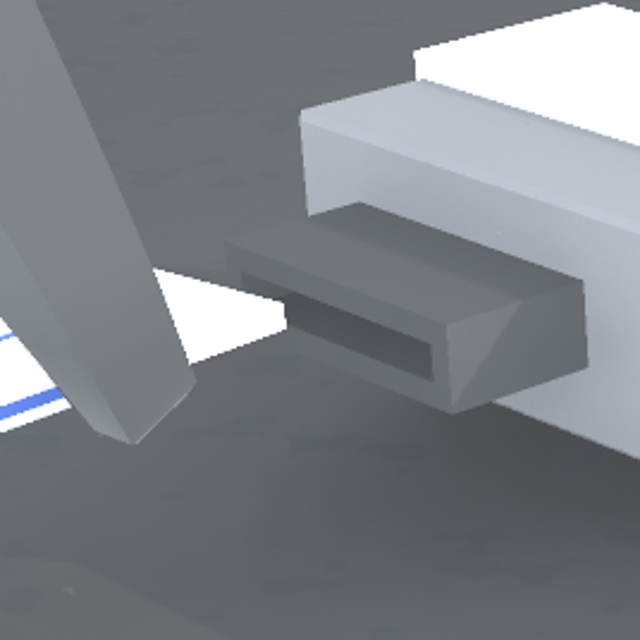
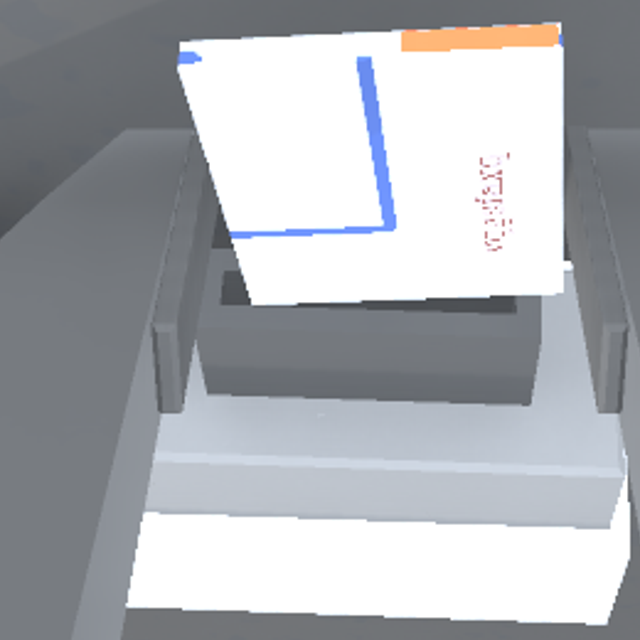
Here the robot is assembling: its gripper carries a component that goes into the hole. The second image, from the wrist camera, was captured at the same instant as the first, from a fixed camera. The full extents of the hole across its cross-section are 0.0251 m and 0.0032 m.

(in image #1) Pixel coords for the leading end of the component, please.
(184, 287)
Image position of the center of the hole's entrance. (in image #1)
(334, 325)
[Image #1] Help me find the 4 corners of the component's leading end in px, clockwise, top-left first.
(86, 249), (284, 302), (287, 328), (89, 273)
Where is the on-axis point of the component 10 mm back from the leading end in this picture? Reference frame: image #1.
(78, 324)
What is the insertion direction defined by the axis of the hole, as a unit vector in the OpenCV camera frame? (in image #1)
[0.66, -0.27, 0.70]
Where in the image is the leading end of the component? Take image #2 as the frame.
(406, 288)
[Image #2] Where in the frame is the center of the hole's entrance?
(368, 292)
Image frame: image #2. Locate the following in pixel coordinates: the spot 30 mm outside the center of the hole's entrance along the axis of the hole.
(364, 94)
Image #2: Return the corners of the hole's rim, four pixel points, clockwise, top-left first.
(223, 270), (516, 280), (516, 314), (220, 304)
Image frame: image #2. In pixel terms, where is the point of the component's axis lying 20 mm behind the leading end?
(384, 148)
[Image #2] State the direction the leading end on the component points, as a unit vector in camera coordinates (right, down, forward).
[0.08, 0.58, 0.81]
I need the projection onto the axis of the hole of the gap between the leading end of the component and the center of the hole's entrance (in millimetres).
11
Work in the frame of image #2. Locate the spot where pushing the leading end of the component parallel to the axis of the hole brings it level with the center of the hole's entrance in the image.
(405, 351)
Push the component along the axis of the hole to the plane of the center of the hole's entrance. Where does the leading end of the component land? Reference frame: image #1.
(304, 252)
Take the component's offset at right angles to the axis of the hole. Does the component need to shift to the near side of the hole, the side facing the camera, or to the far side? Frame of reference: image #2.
far
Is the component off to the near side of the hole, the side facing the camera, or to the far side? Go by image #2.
near
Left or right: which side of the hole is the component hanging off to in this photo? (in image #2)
right
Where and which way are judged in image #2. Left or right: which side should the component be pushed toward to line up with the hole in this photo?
left
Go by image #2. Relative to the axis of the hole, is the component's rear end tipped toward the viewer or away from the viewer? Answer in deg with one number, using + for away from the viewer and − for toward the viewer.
1
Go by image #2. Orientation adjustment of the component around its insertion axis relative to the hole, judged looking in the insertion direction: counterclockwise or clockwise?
clockwise
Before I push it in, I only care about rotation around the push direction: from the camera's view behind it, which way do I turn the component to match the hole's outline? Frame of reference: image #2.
Clockwise
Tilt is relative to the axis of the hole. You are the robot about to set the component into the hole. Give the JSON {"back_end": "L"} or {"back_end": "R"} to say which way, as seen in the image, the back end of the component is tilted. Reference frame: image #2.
{"back_end": "L"}
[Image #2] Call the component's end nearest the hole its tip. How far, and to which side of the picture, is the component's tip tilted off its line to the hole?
5° to the right
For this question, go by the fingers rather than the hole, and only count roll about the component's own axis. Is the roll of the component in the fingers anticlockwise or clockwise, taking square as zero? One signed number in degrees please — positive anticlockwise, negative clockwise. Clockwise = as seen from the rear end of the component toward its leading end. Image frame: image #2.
0
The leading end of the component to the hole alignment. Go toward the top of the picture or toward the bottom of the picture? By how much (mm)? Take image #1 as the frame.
6 mm down
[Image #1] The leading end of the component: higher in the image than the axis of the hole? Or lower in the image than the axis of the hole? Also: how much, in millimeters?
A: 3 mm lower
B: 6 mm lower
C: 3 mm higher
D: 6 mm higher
D
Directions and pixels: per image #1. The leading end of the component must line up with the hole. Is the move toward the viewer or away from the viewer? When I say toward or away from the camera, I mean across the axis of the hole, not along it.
Toward
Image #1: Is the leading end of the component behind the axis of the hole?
Yes
